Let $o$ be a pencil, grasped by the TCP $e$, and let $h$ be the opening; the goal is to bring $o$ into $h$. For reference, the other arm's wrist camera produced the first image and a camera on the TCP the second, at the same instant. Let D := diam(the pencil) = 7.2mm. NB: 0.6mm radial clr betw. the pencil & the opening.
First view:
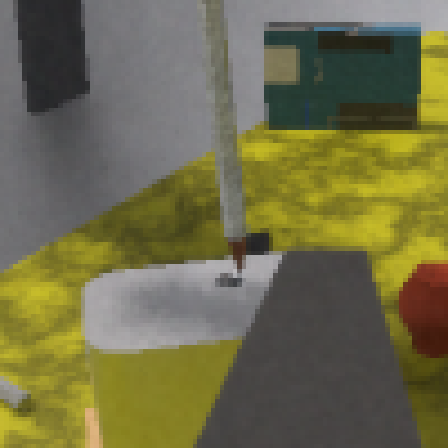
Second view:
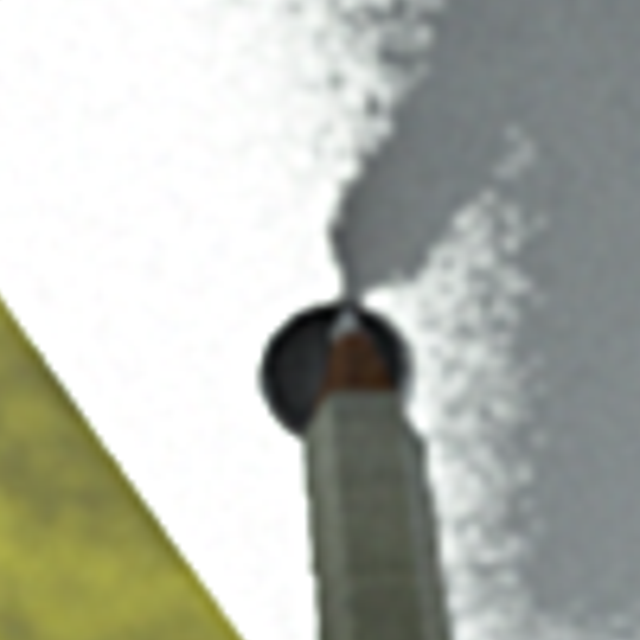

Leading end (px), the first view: [242, 279]
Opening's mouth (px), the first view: [230, 279]
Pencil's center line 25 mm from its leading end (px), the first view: [232, 204]
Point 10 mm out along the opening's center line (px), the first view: [228, 250]
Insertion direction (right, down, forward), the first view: [-0.01, 0.87, 0.50]
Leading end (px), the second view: [348, 314]
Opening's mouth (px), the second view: [335, 376]
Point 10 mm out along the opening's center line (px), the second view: [346, 450]
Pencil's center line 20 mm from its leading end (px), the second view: [367, 490]
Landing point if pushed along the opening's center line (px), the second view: [347, 305]
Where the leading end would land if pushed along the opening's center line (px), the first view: [242, 282]
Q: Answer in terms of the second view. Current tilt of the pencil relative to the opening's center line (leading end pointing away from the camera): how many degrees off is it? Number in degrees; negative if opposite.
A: -4
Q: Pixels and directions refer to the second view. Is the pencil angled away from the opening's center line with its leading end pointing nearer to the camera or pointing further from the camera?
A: Nearer
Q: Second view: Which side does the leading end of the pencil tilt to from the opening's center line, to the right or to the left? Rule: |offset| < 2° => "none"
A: none
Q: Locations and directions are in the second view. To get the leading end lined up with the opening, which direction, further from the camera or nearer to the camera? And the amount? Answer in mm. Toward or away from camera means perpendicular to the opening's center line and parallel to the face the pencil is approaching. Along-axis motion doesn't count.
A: 4.3 mm further
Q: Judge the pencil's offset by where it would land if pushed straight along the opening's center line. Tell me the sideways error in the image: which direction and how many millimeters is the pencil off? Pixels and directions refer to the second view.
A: Right, 1.3 mm
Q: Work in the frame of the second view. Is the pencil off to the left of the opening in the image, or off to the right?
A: It's off to the right.
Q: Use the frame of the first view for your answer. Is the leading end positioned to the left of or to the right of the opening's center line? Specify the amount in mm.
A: 3.7 mm right
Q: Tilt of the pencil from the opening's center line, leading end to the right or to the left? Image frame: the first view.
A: Right
